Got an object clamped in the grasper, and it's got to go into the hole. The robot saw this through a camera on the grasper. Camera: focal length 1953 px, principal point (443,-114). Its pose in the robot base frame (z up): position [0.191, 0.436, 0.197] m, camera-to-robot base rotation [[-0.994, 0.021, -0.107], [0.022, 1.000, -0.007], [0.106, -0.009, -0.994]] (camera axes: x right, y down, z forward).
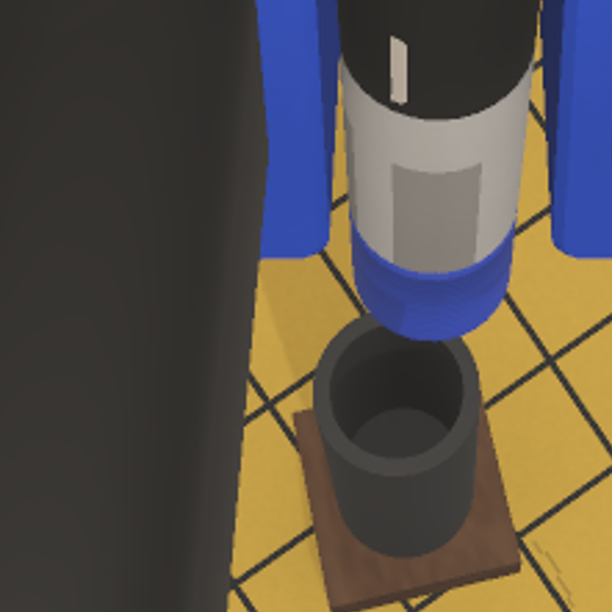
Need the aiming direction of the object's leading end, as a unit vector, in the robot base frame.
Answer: [-0.06, 0.55, -0.83]

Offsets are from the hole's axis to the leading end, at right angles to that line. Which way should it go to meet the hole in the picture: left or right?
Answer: Left

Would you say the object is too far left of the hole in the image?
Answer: No

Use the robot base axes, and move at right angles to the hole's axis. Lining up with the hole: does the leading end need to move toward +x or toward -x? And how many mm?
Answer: 2.9 mm +x

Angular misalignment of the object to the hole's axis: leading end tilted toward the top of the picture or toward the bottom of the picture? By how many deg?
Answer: 5.6 deg down

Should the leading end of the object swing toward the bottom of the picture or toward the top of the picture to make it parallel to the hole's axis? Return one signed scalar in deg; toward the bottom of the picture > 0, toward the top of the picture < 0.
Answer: -5.6

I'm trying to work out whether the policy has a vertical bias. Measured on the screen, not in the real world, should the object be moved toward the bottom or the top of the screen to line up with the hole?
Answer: Top

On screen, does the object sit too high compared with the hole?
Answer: No
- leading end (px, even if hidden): (431,271)
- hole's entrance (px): (396,390)
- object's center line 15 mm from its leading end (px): (434,166)
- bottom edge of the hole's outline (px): (395,458)
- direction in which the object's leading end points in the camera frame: [-0.01, 0.56, 0.83]

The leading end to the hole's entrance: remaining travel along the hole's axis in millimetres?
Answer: Hard to tell when looking along the axis: roughly 37 to 54 mm. A side view would settle it.
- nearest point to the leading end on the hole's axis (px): (382,230)
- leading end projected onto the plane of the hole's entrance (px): (434,423)
